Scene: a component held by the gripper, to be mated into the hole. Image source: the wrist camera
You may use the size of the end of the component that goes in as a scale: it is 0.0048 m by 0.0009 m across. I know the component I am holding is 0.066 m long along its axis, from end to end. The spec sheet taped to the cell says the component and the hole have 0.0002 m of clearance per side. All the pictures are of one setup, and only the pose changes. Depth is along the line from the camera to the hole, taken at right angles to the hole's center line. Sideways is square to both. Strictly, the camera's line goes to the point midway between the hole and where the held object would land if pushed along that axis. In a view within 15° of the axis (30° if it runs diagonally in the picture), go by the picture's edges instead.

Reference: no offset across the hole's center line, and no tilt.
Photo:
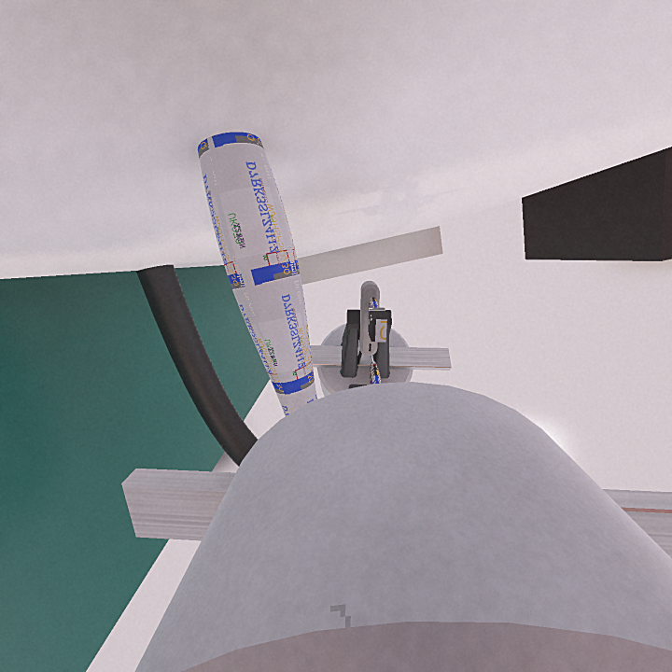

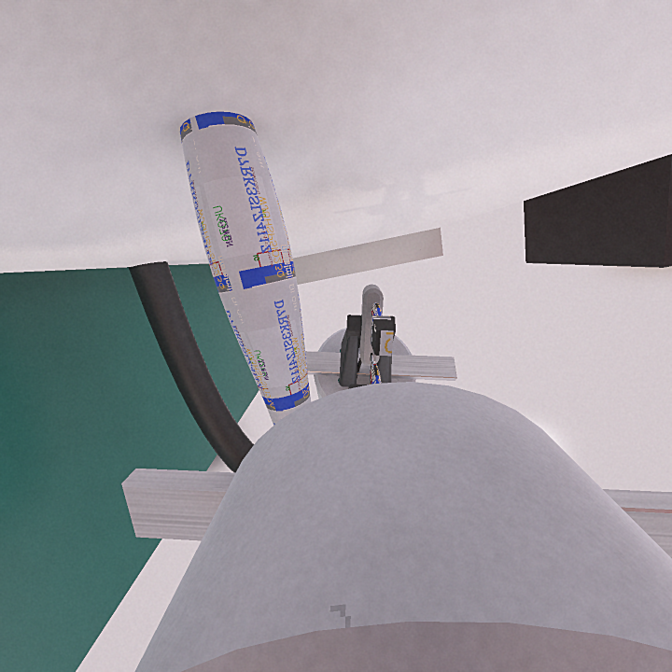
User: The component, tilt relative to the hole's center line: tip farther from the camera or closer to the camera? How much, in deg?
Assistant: 0 deg
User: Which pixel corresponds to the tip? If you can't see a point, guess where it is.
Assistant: [371, 358]
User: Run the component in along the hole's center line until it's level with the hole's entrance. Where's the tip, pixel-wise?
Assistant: [371, 356]

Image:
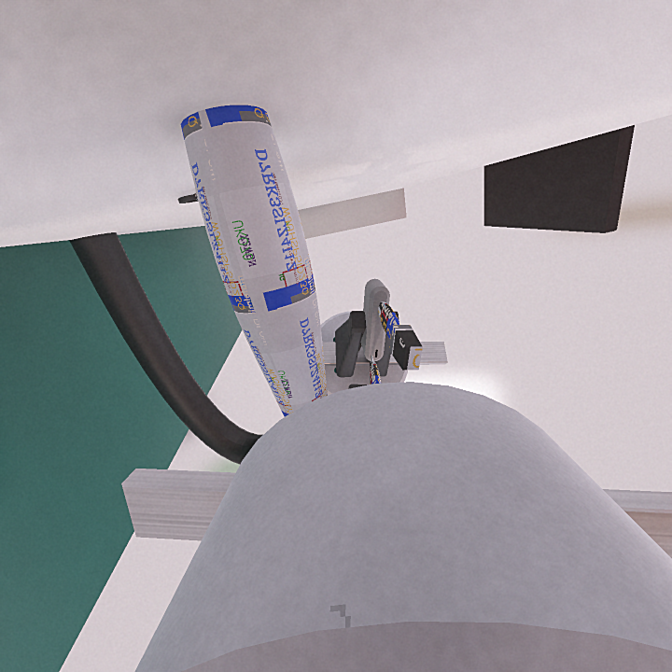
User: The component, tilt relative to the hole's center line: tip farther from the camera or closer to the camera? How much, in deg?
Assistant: Farther, 10 deg
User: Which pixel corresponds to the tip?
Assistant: [371, 358]
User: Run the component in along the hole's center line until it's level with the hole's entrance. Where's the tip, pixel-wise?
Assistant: [370, 355]

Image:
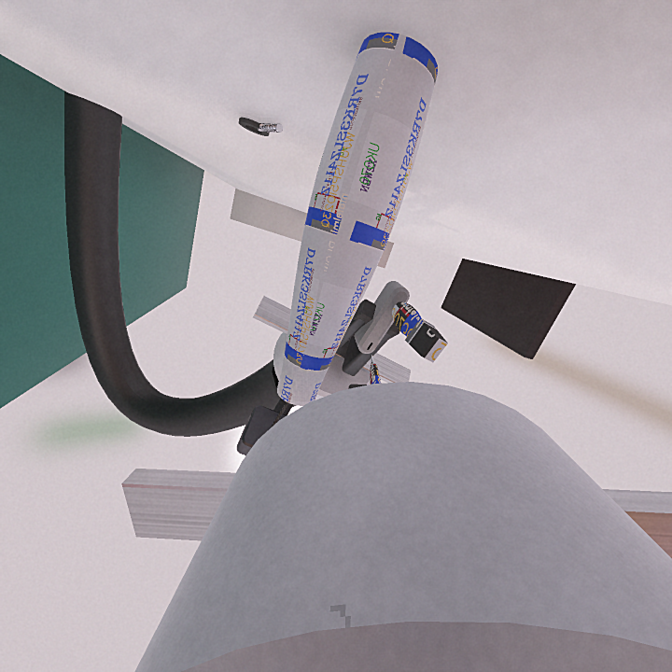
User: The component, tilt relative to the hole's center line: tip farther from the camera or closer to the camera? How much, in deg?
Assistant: Farther, 9 deg
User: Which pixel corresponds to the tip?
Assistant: [371, 358]
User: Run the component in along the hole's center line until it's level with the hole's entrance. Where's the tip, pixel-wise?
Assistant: [368, 350]

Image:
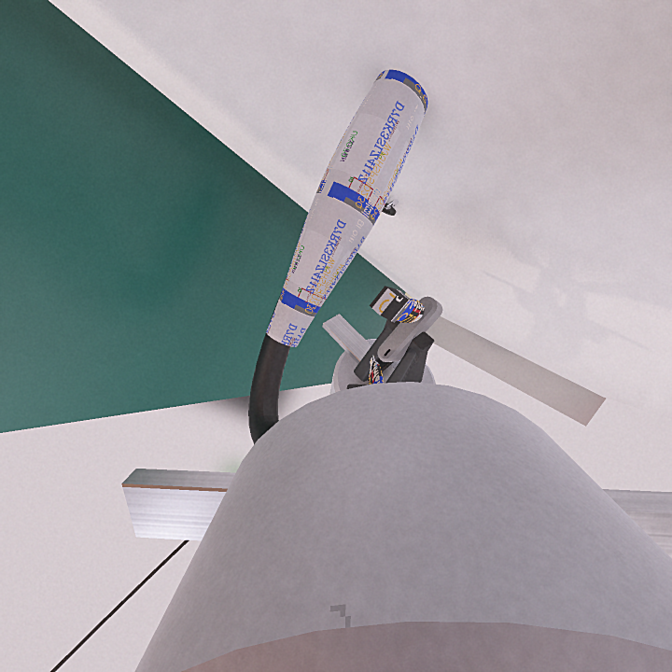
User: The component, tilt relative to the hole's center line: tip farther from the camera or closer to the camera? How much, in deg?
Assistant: Farther, 26 deg
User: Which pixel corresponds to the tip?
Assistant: [371, 358]
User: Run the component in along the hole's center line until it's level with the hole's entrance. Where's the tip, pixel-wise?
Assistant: [376, 358]

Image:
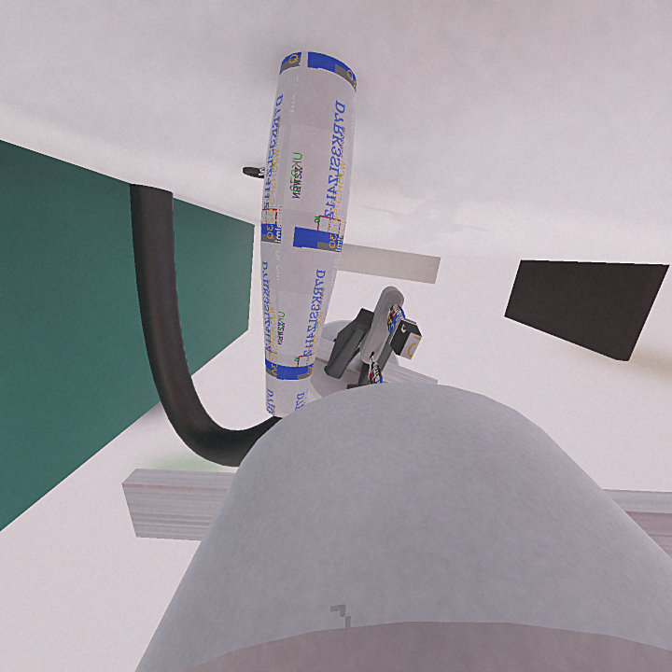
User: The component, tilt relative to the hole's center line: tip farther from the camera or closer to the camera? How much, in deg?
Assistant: 0 deg
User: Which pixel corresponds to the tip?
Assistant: [370, 359]
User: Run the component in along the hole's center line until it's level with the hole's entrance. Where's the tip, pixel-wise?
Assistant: [370, 357]

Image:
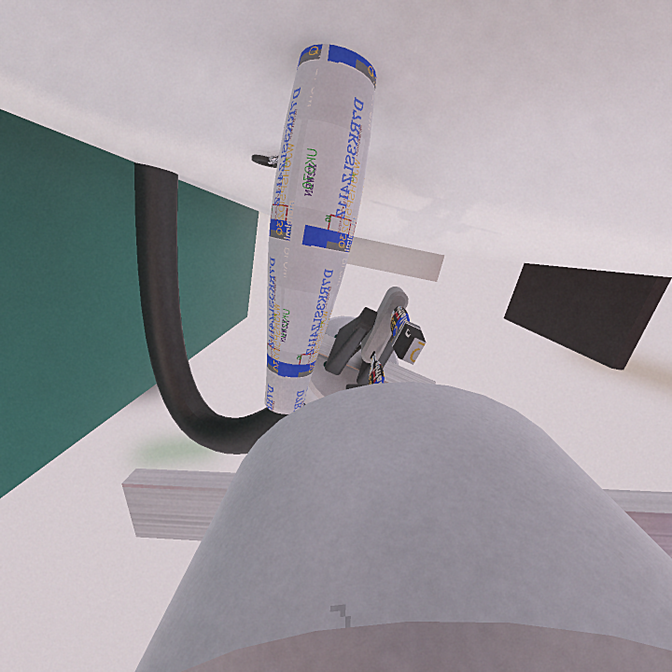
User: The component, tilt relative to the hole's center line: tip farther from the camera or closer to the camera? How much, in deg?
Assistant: 0 deg
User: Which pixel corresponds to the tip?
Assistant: [373, 357]
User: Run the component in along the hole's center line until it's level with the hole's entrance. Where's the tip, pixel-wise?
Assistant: [372, 354]

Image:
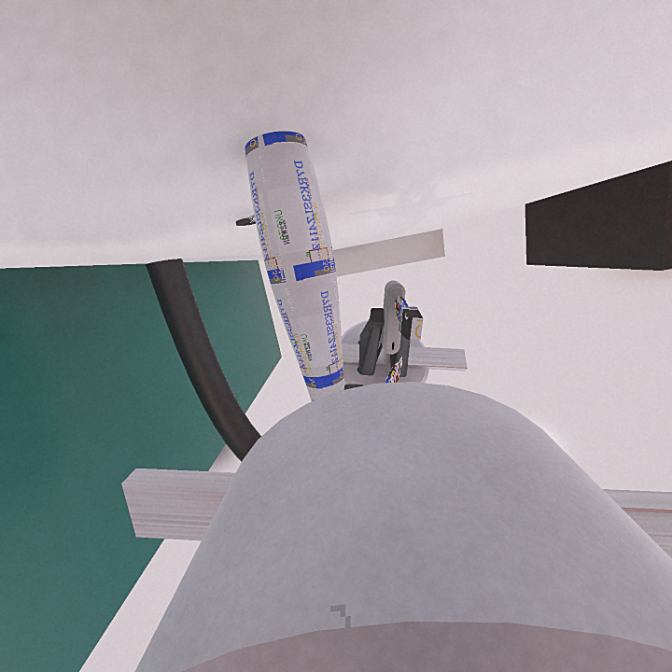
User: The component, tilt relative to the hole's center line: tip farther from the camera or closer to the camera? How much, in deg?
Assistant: Farther, 7 deg
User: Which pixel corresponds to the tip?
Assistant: [401, 361]
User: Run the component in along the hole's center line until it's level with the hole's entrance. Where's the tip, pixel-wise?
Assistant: [395, 345]
